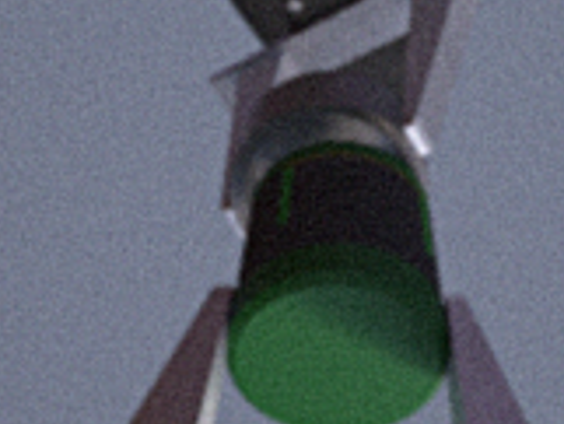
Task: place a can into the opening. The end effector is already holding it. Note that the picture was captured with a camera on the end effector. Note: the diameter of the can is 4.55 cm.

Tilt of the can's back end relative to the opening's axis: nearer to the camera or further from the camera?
further
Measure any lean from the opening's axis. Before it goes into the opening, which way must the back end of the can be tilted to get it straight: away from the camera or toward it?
The back end must be tilted 2° toward the camera.
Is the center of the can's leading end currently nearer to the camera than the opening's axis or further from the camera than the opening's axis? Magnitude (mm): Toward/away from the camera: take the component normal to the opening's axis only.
8 mm nearer
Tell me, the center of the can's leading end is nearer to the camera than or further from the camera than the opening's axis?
nearer
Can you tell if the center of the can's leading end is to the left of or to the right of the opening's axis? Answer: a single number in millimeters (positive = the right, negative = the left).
3
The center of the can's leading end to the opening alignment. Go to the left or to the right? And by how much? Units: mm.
3 mm left
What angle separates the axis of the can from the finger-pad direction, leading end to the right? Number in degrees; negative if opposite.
-1
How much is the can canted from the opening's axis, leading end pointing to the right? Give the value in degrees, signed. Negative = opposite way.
-1
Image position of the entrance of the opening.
(328, 196)
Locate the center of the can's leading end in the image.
(340, 214)
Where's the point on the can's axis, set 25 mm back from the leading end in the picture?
(339, 275)
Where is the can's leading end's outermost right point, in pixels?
(421, 218)
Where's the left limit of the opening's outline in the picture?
(243, 190)
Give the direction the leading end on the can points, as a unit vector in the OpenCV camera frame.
[0.00, -0.57, 0.82]
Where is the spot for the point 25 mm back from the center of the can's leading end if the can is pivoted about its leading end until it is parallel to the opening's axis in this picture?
(337, 271)
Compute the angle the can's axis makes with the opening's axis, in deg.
3
